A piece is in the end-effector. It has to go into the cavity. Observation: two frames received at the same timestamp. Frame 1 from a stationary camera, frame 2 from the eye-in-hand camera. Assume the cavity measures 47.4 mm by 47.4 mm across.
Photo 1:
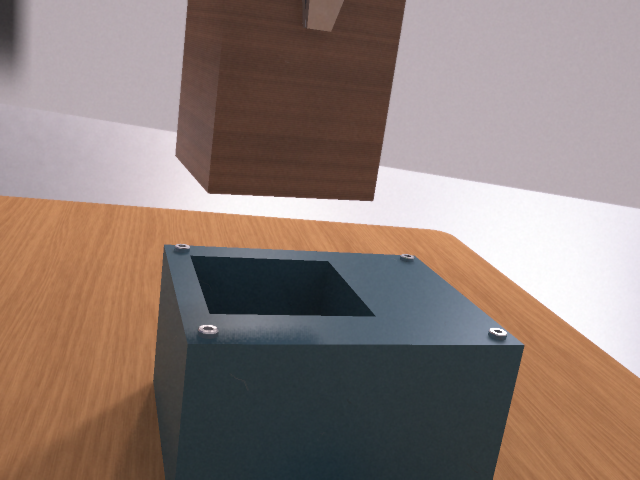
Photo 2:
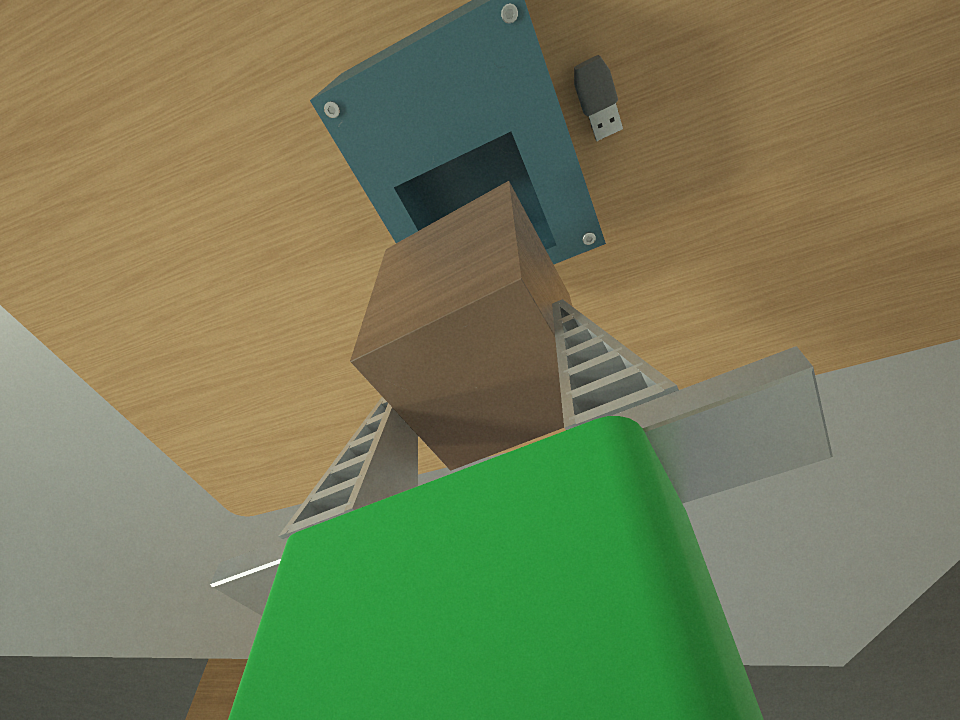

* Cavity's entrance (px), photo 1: [276, 284]
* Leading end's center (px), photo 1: [268, 177]
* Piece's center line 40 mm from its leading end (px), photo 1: [285, 36]
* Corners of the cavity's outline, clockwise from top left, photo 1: [190, 255], [328, 261], [376, 316], [209, 313]
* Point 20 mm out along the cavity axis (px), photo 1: [284, 221]
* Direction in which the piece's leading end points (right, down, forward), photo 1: [-0.13, 0.95, 0.27]
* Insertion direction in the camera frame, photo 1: [-0.13, 0.95, 0.27]
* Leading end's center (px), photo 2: [480, 272]
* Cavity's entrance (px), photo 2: [478, 217]
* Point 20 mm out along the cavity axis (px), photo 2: [477, 239]
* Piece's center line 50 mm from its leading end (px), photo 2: [480, 362]
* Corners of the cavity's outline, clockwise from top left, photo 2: [393, 187], [511, 131], [556, 245], [450, 288]
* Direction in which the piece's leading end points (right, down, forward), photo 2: [0.00, -0.62, 0.79]
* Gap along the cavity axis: 32.4 mm
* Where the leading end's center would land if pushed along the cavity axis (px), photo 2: [480, 232]
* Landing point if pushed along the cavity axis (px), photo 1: [256, 281]
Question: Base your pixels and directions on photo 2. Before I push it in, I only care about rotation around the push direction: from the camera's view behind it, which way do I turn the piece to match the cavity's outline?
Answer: Clockwise
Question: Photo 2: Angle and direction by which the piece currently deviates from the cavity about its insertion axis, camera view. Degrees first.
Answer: 5° counterclockwise
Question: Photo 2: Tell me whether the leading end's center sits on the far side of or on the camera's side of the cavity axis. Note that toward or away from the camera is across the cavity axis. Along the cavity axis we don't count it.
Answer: Far side
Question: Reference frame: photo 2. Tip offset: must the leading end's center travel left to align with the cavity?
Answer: Yes
